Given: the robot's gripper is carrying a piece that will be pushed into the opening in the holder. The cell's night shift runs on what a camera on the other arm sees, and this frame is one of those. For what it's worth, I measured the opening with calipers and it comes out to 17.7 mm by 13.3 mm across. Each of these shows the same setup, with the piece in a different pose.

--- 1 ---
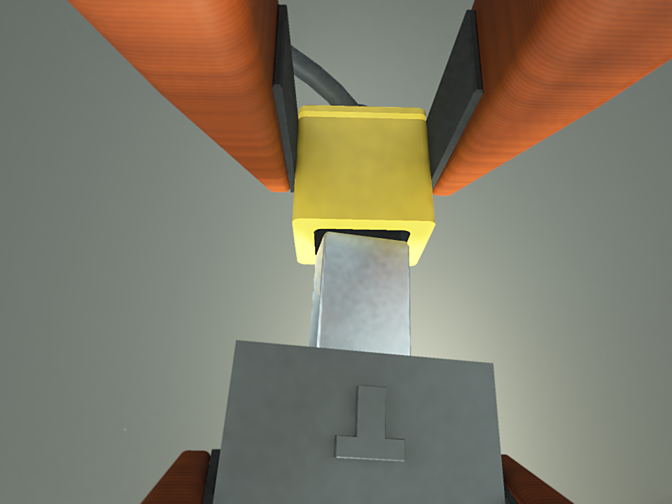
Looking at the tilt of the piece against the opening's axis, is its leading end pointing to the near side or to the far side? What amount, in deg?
0 degrees
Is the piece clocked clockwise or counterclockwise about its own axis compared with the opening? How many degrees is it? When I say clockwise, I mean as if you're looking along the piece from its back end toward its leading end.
Clockwise, 9 degrees
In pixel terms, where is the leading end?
(360, 248)

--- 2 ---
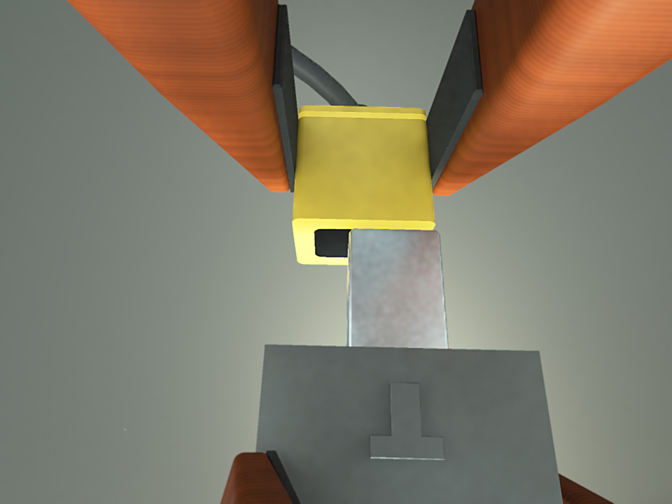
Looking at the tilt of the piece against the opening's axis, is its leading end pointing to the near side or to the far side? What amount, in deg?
0 degrees
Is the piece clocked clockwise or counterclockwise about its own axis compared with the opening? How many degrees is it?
Counterclockwise, 1 degree
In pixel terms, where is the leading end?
(391, 242)

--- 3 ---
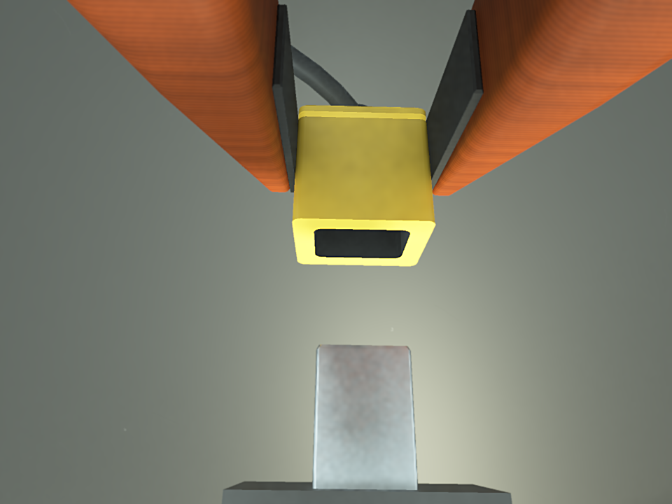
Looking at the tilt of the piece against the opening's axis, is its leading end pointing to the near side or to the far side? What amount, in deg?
0 degrees
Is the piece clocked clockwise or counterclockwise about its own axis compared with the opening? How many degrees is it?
0 degrees
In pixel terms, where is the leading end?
(361, 351)

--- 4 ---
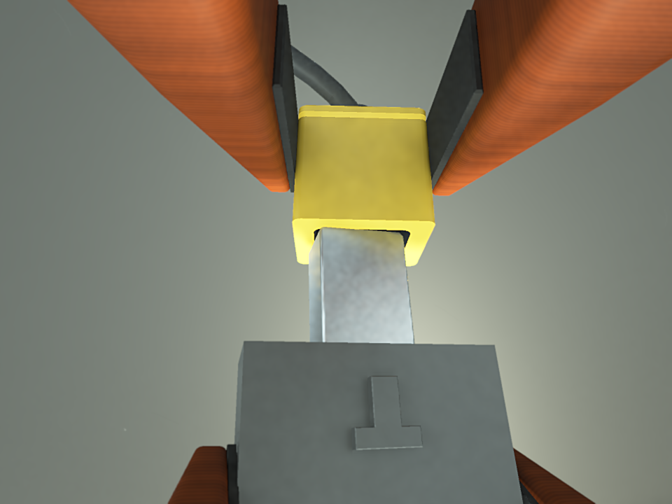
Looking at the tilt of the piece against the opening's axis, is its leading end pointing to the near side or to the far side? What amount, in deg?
0 degrees
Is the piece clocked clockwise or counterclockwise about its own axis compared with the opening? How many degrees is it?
Clockwise, 12 degrees
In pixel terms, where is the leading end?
(354, 242)

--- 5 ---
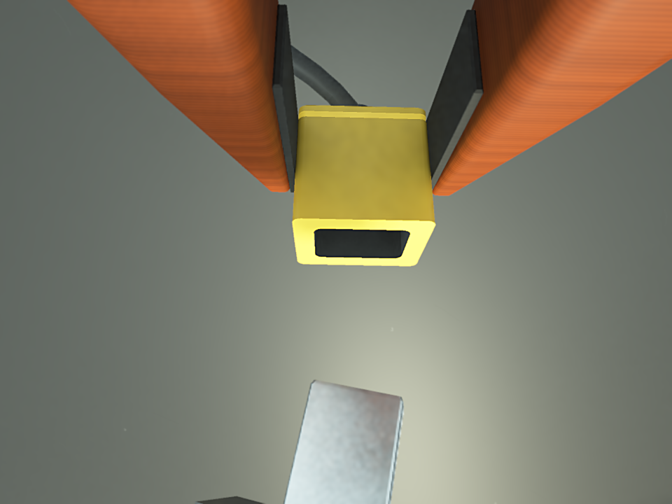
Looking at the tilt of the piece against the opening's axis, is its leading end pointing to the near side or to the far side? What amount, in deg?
Far side, 1 degree
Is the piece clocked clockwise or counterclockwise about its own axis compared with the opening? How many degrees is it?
Counterclockwise, 10 degrees
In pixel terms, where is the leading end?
(359, 392)

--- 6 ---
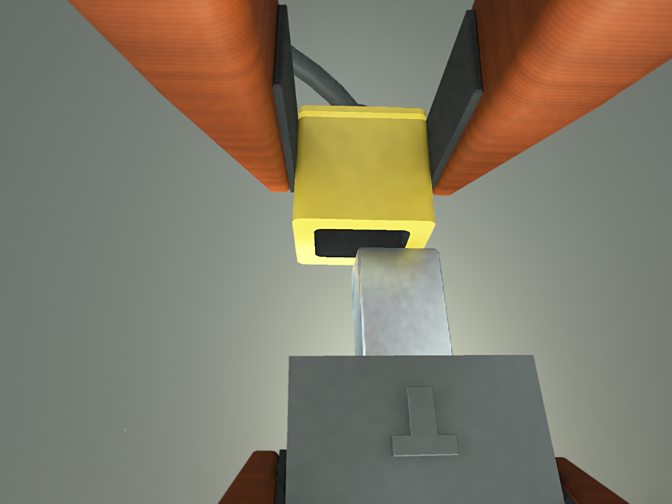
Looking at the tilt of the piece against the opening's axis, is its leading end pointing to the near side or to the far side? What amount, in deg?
Far side, 2 degrees
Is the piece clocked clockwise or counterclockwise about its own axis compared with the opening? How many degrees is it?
Clockwise, 3 degrees
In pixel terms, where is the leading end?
(393, 259)

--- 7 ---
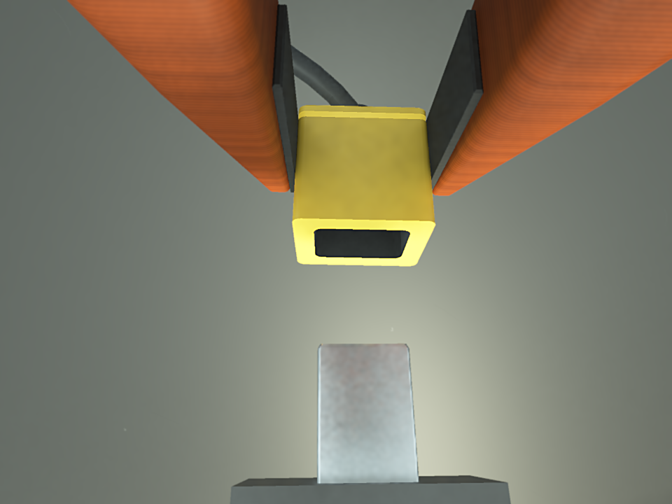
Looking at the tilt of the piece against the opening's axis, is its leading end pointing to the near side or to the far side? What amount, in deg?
0 degrees
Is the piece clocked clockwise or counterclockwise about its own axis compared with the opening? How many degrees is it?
Clockwise, 1 degree
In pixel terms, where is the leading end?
(360, 349)

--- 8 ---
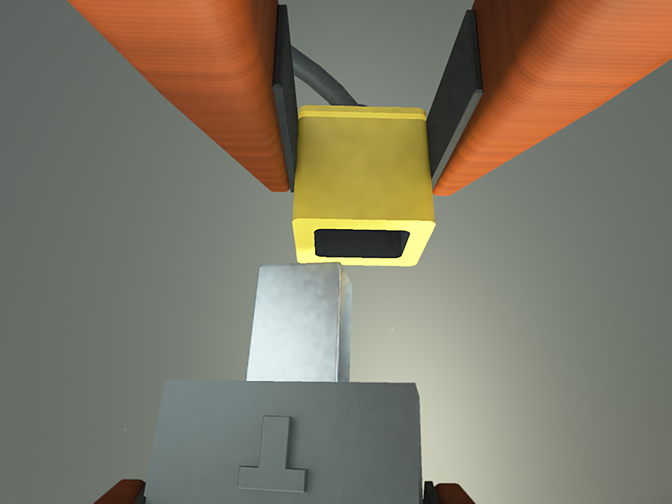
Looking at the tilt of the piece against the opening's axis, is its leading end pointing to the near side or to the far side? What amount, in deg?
0 degrees
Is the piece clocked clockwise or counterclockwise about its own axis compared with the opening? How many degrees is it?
Counterclockwise, 13 degrees
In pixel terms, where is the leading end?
(307, 273)
